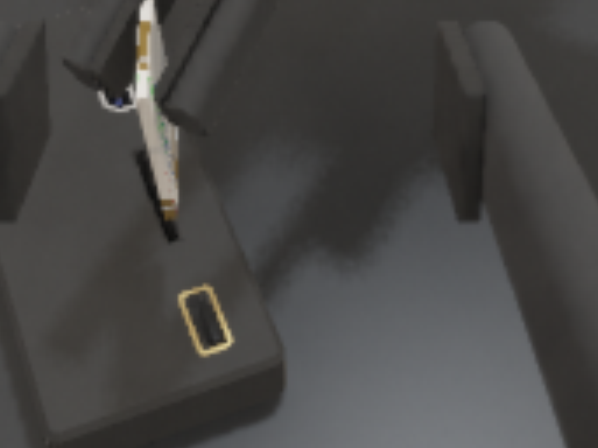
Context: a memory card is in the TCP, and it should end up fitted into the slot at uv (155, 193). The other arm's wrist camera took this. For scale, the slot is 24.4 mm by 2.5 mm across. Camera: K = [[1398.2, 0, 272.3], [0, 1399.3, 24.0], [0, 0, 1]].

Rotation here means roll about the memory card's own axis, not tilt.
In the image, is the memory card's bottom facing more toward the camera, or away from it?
away
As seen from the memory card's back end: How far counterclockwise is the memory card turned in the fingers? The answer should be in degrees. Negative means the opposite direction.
31
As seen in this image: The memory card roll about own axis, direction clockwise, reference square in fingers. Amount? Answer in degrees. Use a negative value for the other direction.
-31
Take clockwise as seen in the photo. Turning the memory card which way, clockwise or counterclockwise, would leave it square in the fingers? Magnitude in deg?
clockwise, 31°
